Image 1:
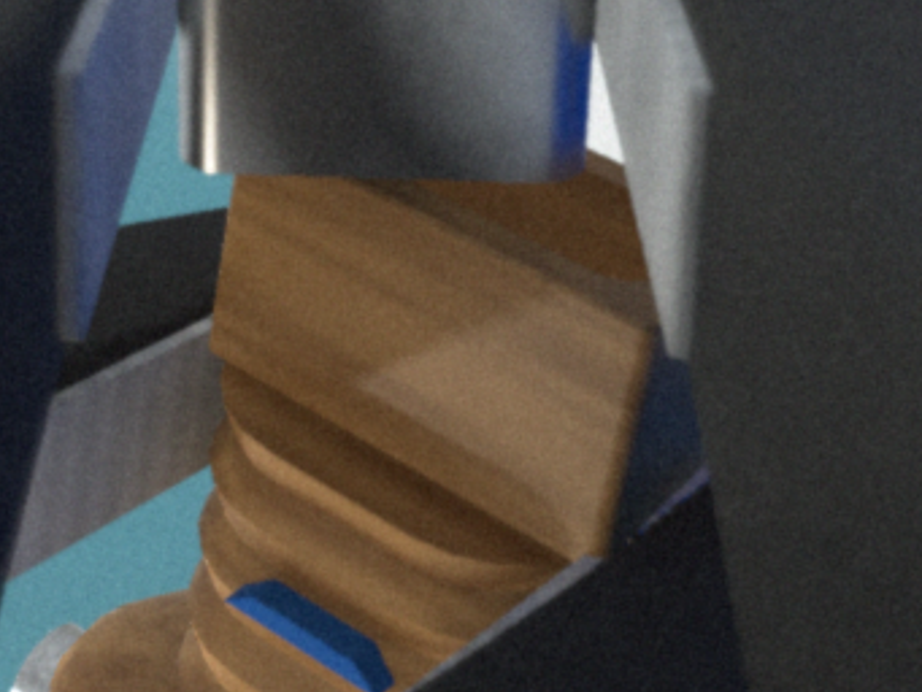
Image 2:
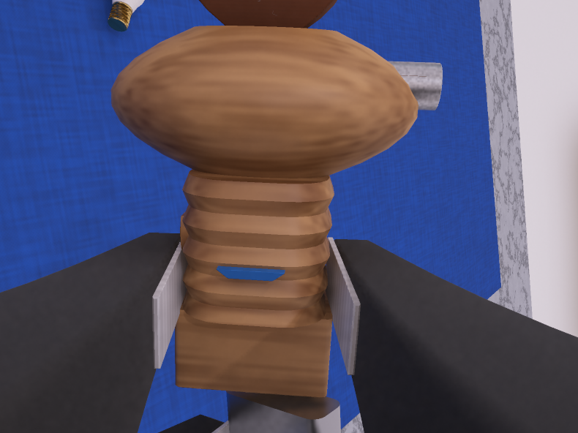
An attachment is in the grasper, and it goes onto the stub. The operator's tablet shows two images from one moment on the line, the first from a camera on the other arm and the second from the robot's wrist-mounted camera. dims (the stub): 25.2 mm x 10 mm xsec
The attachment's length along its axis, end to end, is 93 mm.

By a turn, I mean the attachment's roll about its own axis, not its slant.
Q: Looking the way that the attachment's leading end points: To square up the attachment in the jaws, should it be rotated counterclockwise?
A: Yes
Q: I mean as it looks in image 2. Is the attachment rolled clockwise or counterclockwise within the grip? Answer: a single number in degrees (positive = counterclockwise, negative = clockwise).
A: -5
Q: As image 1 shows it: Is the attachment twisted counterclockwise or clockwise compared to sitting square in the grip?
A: Counterclockwise
